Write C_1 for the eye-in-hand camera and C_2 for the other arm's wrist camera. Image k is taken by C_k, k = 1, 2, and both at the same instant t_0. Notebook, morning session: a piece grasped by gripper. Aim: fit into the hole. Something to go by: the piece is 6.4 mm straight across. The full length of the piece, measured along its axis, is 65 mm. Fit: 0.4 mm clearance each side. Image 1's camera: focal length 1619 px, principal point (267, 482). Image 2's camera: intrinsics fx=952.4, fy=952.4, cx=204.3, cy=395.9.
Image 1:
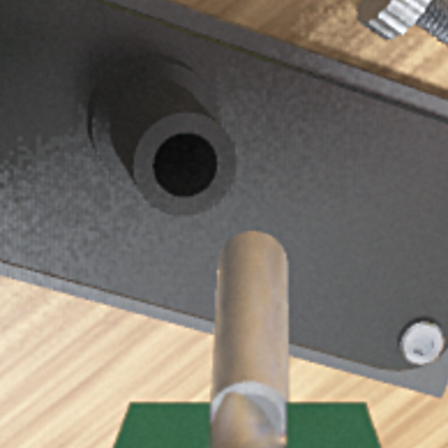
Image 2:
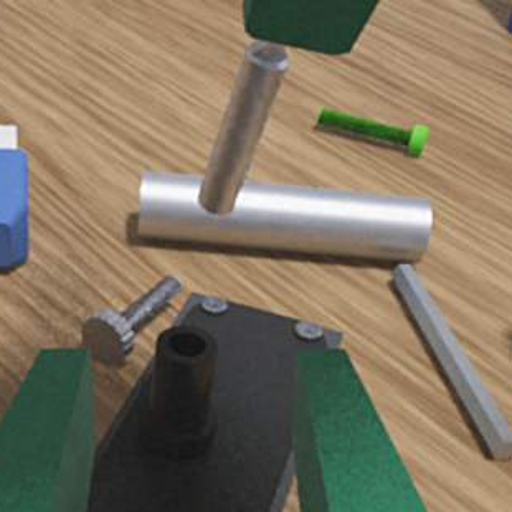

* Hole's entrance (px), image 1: (185, 165)
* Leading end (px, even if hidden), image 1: (252, 259)
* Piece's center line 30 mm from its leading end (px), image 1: (249, 426)
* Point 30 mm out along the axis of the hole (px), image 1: (247, 247)
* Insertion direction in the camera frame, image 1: [-0.23, -0.42, 0.88]
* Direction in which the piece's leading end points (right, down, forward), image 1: [0.00, -0.55, 0.84]
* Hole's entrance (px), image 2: (186, 344)
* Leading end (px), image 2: (214, 204)
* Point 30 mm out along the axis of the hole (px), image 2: (205, 197)
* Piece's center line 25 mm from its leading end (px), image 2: (260, 76)
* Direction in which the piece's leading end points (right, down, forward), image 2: [-0.25, 0.57, 0.78]
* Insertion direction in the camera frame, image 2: [-0.11, 0.76, 0.64]
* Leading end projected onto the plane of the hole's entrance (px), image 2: (196, 341)
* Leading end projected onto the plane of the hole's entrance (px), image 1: (193, 181)

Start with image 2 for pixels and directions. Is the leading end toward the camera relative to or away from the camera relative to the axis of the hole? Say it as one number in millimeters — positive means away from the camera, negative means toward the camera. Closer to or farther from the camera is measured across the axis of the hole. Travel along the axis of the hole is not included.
+1

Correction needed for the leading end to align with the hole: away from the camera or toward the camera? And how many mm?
Toward, 1 mm

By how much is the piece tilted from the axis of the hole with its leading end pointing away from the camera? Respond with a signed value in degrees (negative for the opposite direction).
+13

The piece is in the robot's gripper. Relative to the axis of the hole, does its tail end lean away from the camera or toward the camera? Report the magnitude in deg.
Toward, 13 deg
